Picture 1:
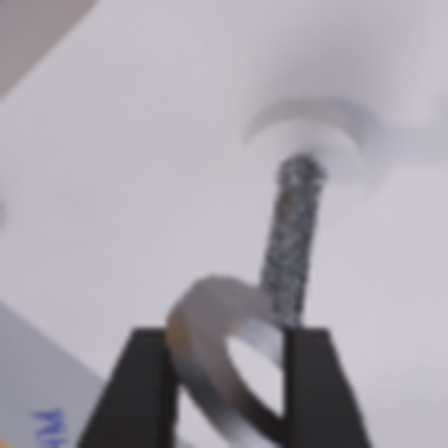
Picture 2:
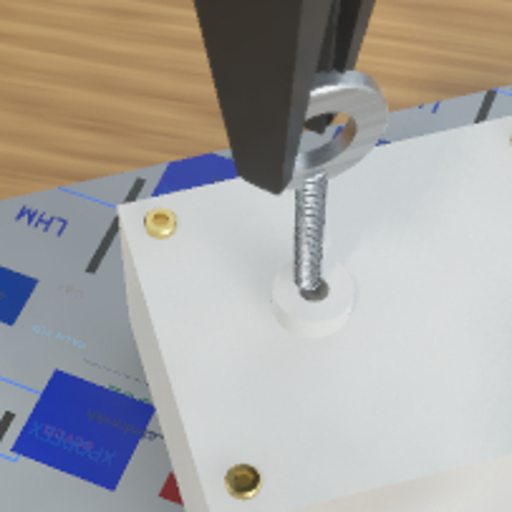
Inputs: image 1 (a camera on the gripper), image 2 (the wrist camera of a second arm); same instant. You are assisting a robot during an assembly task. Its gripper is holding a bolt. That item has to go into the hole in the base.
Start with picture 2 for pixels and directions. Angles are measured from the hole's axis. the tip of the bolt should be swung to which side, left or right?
left
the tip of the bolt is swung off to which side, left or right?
right
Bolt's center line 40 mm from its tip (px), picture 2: [315, 93]
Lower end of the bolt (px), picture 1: [302, 172]
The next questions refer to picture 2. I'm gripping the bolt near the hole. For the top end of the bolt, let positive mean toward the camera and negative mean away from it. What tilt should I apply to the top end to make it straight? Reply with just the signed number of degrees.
-5
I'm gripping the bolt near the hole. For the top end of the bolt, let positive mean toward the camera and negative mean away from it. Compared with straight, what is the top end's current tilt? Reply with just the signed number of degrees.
5
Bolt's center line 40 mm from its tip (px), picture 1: [257, 435]
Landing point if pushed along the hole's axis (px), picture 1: [302, 164]
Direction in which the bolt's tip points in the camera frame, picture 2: [0.07, 0.36, 0.93]
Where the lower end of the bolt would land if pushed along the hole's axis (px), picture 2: [306, 284]
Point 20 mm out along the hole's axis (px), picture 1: [304, 295]
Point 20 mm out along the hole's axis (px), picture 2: [326, 198]
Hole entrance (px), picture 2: [313, 288]
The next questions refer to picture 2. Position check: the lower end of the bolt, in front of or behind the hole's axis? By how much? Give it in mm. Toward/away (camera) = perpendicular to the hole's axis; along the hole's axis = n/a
0 mm
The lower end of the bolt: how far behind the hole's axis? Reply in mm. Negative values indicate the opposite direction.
0
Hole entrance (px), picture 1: [301, 176]
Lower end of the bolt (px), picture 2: [307, 279]
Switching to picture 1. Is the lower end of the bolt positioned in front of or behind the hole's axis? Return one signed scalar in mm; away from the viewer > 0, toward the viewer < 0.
-1
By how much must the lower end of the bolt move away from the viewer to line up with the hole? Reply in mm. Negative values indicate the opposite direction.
+1
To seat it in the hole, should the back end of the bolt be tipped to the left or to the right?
right
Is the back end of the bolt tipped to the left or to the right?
left
